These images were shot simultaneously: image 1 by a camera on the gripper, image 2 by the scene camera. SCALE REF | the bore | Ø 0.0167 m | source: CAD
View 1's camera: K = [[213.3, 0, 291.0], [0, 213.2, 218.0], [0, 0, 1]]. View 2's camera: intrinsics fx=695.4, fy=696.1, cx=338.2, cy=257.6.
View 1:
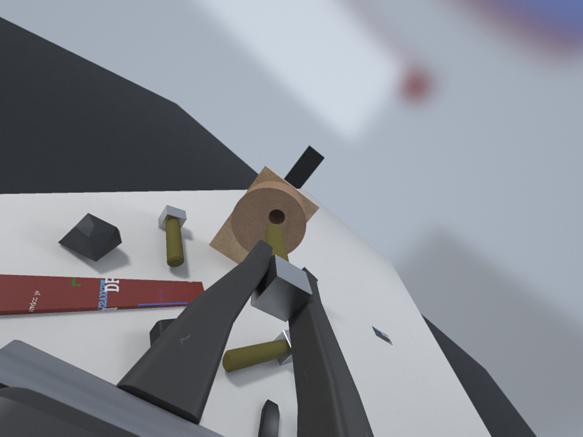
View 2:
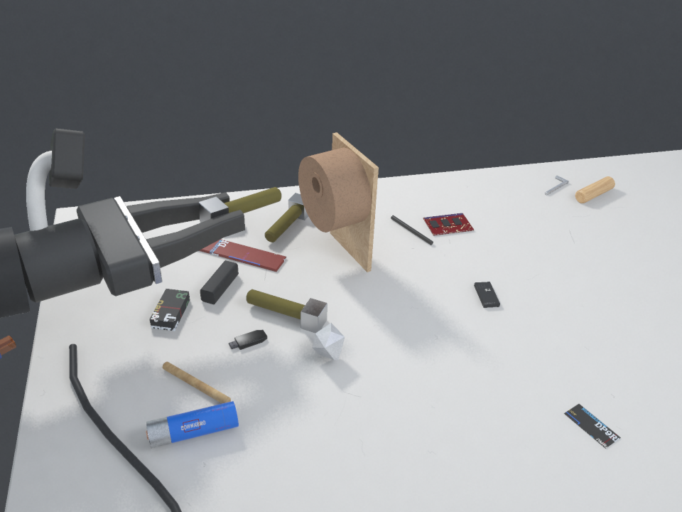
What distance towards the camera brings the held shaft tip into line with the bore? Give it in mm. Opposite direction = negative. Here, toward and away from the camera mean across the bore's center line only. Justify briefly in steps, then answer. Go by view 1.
View 1: tip at [273, 230], bore at [276, 217]
View 2: tip at [278, 193], bore at [315, 185]
Let g be the gap along the axis, d the offset away from view 1's camera, and s the offset to the right in view 1
s ≈ 0.6 mm
In view 1 it looks 11.7 mm out along the axis: 0.33 g + 0.94 d = 11.7
In view 2 it looks 36.7 mm out along the axis: 0.91 g + 0.09 d - 0.4 s = 36.7
Solving: g = 40.8 mm, d = -1.9 mm
=> -1.9
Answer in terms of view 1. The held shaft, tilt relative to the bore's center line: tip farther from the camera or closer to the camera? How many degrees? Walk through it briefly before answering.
Tip at [273, 230]
50 mm back along its center line: [277, 265]
If it were straight, that would be at [265, 261]
The difference has a component of 0.7 px farther from the camera
At about 1.43 px/mm, that's 0.7 / 1.43 = 0.5 mm
Its back end leans asin(0.5 / 50) = 1° that way, so its tip points closer to the camera
=> Closer, 1 degree
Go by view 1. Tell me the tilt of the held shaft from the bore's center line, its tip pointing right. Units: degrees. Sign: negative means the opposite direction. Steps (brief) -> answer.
Tip at [273, 230]
50 mm back along its center line: [277, 265]
If it were straight, that would be at [265, 261]
The difference has a component of 12.8 px right
At about 1.64 px/mm, that's 12.8 / 1.64 = 7.8 mm
Its back end leans asin(7.8 / 50) = 9° that way, so its tip points left
=> -9
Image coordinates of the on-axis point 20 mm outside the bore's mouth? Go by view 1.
[274, 224]
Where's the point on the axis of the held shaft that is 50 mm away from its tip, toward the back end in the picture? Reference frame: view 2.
[233, 208]
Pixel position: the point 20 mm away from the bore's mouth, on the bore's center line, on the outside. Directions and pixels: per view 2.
[297, 190]
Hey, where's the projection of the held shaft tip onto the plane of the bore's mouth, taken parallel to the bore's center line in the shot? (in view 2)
[315, 183]
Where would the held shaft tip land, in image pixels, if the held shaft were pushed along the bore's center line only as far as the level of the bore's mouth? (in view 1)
[277, 215]
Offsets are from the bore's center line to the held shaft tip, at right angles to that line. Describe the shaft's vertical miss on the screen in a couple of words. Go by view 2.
Too far up
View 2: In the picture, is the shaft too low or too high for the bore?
It's too high in the picture.
